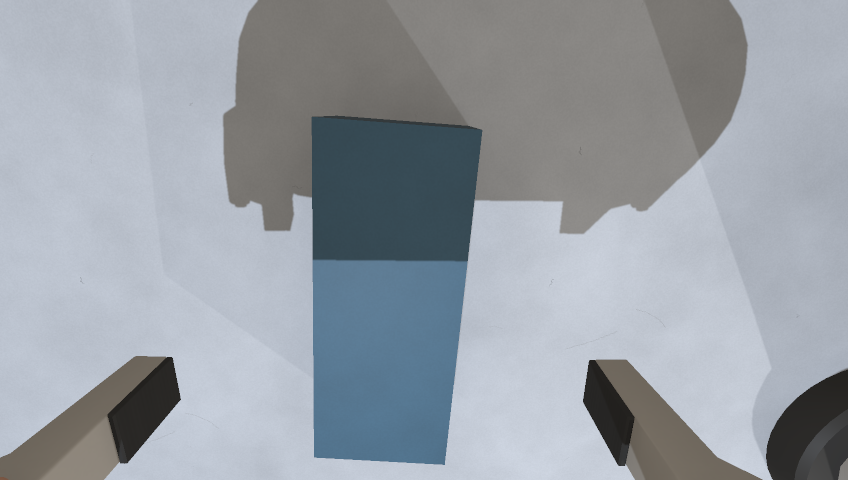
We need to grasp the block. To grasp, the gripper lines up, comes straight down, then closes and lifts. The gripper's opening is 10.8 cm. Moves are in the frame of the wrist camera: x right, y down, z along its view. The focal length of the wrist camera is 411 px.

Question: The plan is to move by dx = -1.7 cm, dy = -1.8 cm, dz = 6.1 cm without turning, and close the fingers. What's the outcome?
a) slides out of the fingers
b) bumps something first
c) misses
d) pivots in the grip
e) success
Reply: e

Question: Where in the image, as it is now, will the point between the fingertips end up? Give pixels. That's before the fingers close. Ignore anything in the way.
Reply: (355, 287)

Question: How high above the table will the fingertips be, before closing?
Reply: 1.5 cm
